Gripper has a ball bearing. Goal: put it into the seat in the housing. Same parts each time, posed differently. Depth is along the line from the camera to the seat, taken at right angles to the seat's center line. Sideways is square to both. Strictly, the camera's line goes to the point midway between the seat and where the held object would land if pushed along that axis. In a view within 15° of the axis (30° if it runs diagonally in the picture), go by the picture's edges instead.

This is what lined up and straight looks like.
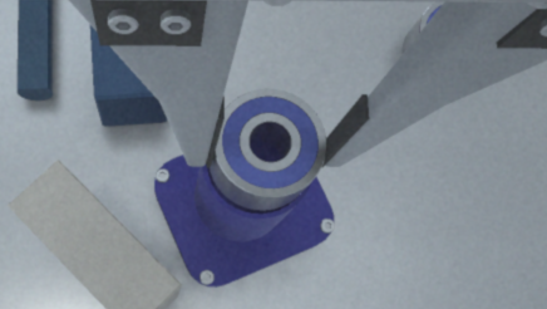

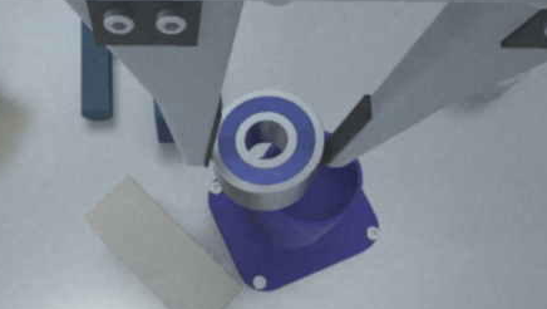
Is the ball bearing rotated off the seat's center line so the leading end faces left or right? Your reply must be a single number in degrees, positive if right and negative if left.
8
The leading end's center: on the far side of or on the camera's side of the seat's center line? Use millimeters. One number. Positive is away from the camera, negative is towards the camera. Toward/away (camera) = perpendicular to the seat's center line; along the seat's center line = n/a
-11
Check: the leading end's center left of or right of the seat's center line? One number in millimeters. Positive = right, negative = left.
-16
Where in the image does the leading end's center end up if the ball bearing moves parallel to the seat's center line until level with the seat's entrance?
[257, 180]
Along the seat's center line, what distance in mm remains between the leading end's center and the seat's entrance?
20 mm
